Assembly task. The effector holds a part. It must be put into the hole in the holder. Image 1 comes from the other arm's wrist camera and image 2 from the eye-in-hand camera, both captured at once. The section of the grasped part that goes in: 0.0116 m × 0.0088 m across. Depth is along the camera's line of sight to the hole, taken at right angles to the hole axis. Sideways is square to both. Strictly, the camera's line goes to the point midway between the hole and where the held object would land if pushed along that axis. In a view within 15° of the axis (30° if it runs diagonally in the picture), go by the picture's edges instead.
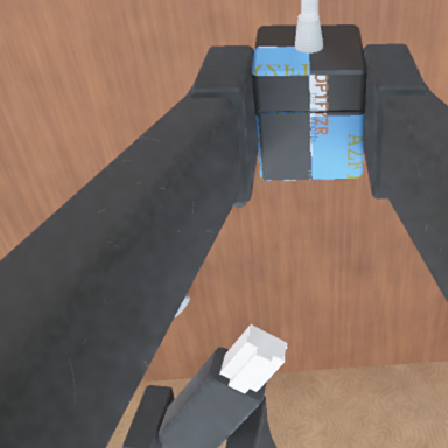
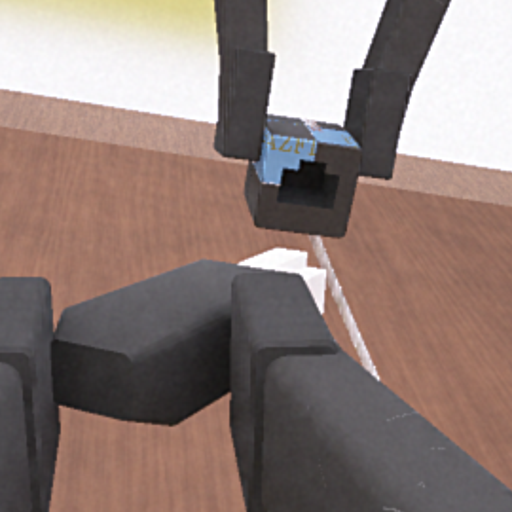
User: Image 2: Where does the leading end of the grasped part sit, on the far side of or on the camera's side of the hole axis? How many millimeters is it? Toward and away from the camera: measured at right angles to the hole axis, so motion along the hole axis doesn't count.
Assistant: 7.6 mm to the camera's side

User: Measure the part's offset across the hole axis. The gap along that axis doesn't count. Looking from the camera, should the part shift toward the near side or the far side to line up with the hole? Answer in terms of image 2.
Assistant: Far side

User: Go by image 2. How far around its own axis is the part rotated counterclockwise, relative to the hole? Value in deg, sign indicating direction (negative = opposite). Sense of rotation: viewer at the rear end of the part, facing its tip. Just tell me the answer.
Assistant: 8

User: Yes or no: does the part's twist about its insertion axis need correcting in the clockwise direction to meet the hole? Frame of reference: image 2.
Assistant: Yes

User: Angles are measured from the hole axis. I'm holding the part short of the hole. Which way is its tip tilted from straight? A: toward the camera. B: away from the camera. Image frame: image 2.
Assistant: B

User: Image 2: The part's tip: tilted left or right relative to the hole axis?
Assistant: right

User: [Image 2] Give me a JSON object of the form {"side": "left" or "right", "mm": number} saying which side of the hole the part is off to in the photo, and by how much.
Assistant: {"side": "left", "mm": 10.1}

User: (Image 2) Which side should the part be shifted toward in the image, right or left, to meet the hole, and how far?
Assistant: Right, 10.1 mm
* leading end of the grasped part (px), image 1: [267, 342]
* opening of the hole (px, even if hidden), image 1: [311, 151]
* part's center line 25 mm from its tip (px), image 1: [223, 392]
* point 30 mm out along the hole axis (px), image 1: [313, 251]
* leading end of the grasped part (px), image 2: [290, 285]
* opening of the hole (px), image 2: [308, 188]
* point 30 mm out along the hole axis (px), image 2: [332, 232]
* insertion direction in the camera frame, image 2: [-0.06, -0.47, 0.88]
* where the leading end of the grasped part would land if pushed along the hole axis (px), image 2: [249, 179]
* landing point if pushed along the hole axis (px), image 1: [250, 153]

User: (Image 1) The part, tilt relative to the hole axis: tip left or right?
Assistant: right

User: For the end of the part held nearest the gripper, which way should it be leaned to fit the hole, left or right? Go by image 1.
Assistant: right
